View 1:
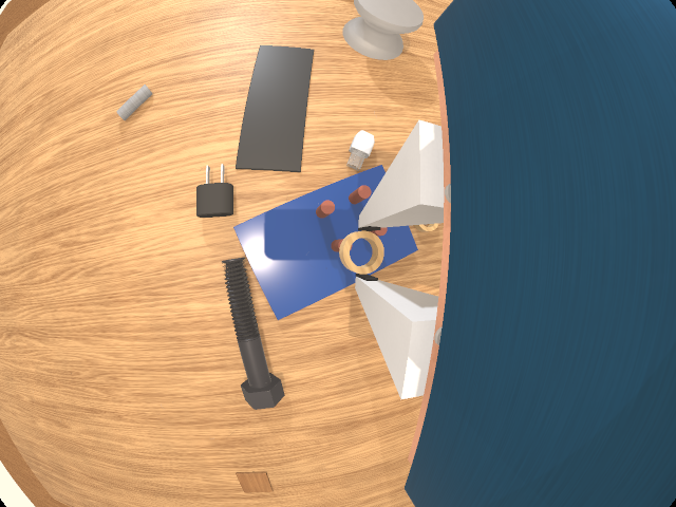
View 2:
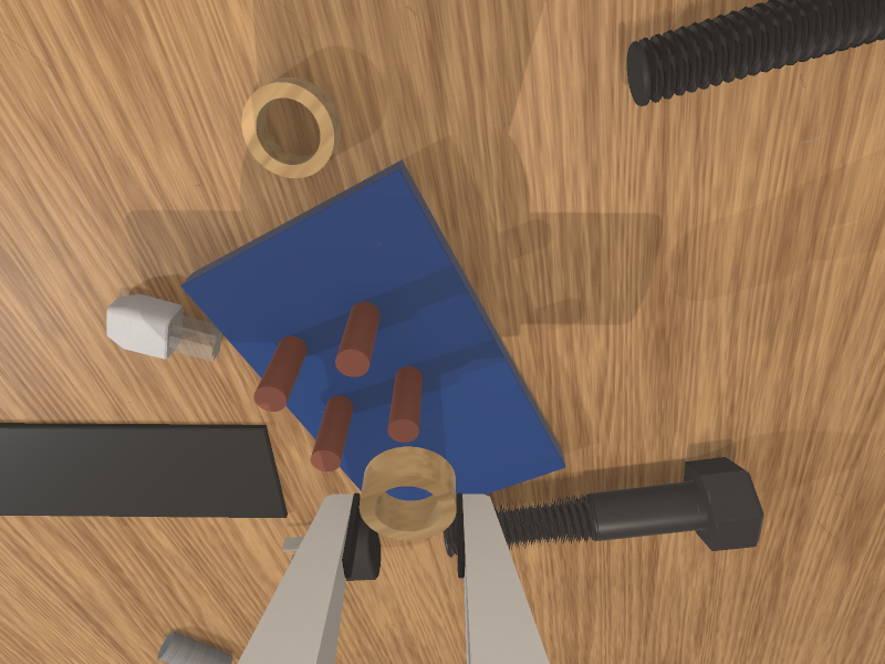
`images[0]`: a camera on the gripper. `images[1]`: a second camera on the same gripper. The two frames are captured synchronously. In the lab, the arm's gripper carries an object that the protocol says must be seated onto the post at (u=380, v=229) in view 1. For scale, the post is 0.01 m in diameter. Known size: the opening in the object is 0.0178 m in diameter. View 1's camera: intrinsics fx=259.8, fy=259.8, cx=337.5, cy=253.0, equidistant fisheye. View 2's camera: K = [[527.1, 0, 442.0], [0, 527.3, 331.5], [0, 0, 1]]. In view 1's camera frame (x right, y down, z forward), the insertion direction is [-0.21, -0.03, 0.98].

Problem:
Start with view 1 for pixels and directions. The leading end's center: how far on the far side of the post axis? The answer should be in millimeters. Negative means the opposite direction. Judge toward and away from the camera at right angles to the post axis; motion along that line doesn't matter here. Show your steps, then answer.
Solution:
View 1: leading end at [359, 251], post at [380, 229]
View 2: leading end at [409, 479], post at [352, 363]
Let g be the gap along the axis, d the offset away from view 1's camera, and s the offset downward in view 1
s ≈ 14.5 mm
In view 1 it looks -15.8 mm out along the axis: 0.37 g + 0.92 d - 0.09 s = -15.8
In view 2 it looks 27.3 mm out along the axis: 0.61 g - 0.73 d - 0.32 s = 27.3
Solving: g = 22.6 mm, d = -24.9 mm
So: -24.9
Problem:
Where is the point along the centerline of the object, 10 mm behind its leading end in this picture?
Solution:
[364, 252]
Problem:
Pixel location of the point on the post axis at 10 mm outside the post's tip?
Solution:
[386, 228]
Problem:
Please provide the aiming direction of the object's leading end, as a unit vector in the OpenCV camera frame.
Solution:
[-0.22, -0.04, 0.98]
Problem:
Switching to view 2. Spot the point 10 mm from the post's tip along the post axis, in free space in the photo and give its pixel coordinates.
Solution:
[346, 384]
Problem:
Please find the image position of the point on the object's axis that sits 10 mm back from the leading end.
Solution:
[407, 508]
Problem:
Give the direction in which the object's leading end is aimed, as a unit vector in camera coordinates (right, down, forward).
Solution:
[0.00, -0.53, 0.85]
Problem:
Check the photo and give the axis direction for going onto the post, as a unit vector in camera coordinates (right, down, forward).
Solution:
[0.01, -0.54, 0.84]
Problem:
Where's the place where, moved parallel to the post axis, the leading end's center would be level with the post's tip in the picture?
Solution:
[414, 423]
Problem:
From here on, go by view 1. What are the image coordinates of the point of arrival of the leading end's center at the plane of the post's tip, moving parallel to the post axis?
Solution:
[349, 251]
